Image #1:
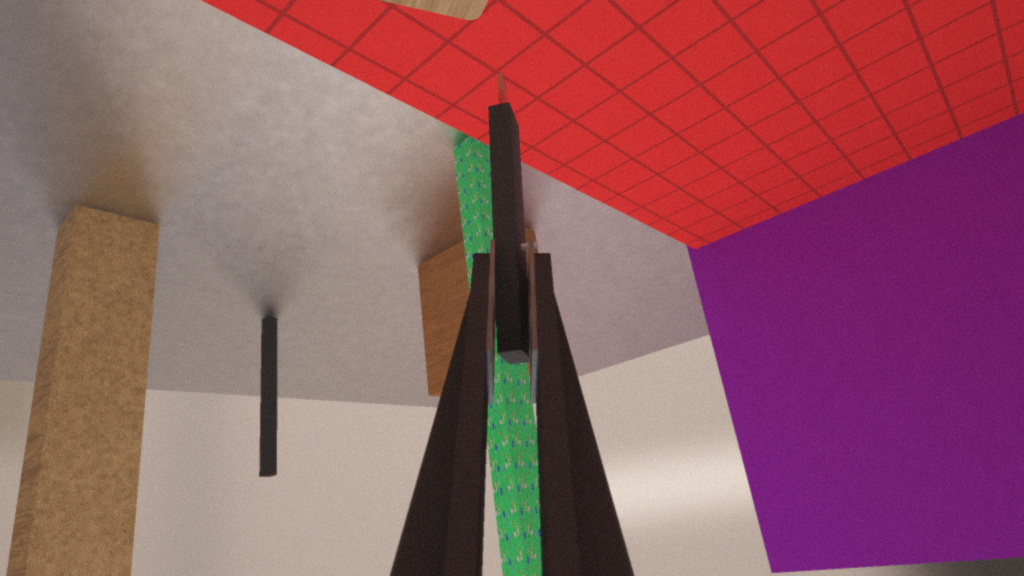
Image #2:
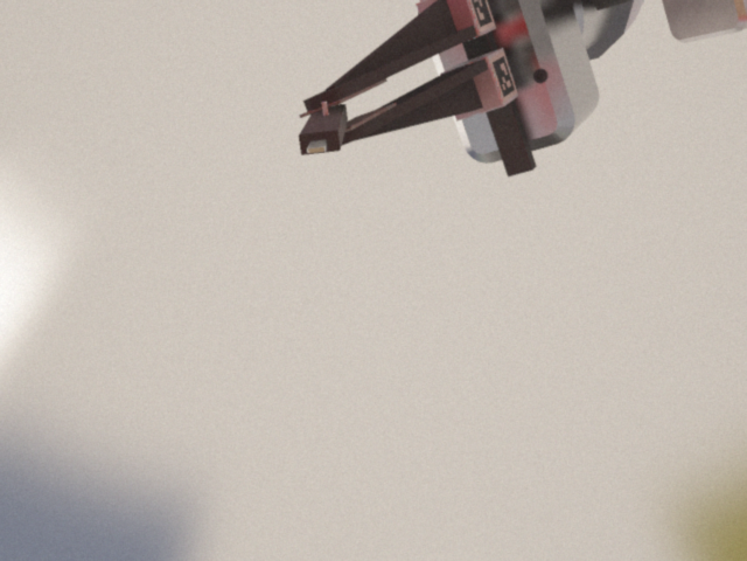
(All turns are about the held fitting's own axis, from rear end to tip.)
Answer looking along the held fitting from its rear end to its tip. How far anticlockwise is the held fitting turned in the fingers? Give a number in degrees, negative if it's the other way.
14
